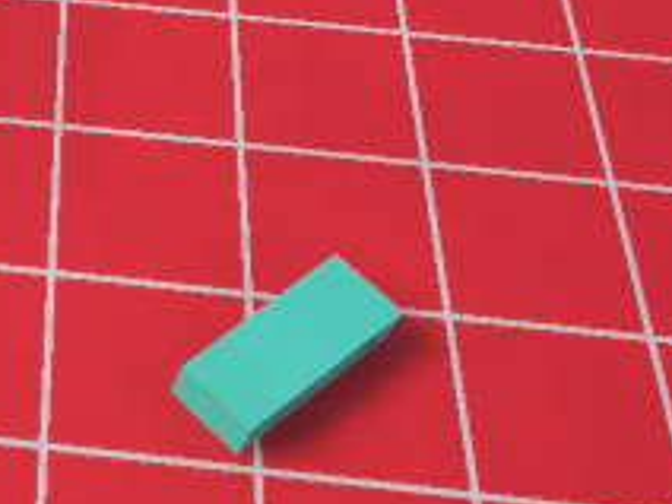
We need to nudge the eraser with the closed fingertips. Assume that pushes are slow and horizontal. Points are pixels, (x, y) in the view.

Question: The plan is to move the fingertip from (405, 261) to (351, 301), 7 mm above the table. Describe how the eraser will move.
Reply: It slides along with almost no turn.
